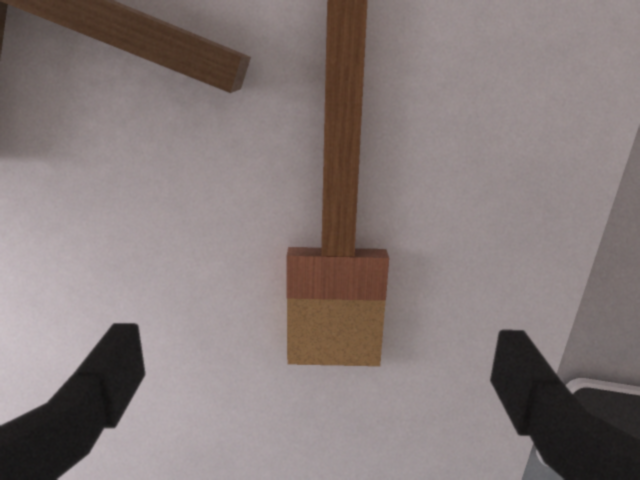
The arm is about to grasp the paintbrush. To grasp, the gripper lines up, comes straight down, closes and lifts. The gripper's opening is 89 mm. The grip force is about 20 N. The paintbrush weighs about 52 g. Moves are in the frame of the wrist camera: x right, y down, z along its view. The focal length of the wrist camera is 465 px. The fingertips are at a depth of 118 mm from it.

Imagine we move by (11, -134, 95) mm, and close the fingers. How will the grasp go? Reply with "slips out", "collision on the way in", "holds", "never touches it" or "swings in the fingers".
holds

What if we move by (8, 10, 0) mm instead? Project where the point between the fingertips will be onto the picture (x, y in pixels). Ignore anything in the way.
(350, 392)

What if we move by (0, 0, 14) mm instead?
(318, 340)
